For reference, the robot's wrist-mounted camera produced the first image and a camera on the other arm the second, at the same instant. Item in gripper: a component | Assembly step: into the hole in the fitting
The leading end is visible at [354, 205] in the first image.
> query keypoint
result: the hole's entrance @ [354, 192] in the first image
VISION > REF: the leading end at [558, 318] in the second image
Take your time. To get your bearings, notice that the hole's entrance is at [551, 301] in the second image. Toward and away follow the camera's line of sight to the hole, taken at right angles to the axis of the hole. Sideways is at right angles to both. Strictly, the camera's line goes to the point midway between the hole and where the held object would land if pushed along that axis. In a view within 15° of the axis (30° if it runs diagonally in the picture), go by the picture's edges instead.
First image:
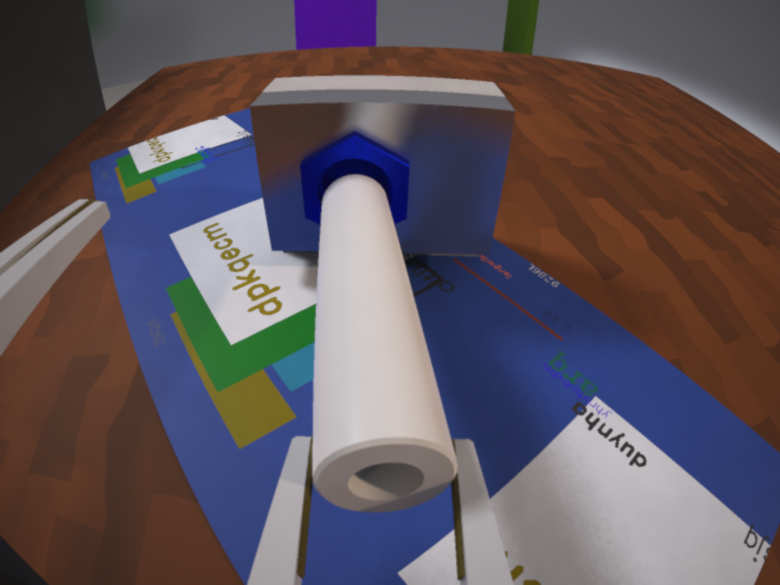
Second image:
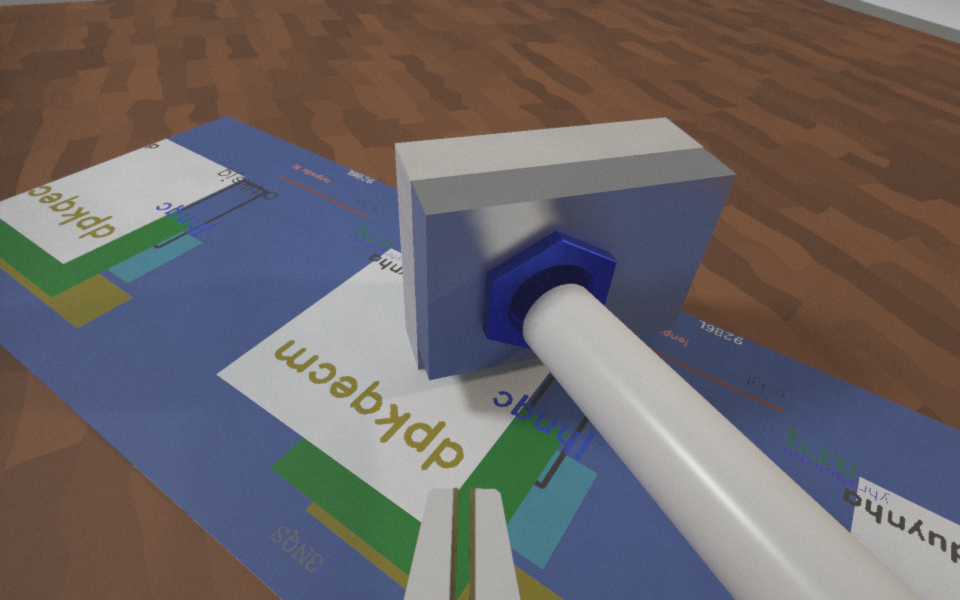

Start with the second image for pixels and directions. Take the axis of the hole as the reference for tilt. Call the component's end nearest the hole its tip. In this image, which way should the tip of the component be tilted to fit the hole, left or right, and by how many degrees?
Right, 9.4 degrees

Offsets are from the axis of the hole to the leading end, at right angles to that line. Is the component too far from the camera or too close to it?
Too far from the camera, by 2.7 mm.

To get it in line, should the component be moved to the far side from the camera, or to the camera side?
To the camera side, 2.7 mm.

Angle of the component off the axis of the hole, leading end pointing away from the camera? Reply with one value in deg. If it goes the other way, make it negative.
3.4

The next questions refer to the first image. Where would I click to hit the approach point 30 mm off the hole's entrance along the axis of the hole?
[349, 230]

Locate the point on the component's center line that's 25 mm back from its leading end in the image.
[357, 230]

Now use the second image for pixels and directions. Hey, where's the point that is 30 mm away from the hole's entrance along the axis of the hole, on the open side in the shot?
[587, 361]

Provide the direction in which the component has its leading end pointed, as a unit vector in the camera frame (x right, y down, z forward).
[-0.41, -0.53, 0.74]

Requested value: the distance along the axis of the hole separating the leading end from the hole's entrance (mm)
6.3

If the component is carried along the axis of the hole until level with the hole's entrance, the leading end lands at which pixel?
[551, 306]

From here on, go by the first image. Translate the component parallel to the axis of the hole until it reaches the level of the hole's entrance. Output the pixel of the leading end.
[355, 198]

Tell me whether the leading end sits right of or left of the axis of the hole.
Right

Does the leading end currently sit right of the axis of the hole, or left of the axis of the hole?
Right

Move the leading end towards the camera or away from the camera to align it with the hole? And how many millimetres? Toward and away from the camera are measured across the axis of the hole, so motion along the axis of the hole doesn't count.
2.7 mm towards

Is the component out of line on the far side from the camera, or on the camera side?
On the far side from the camera, 2.7 mm.
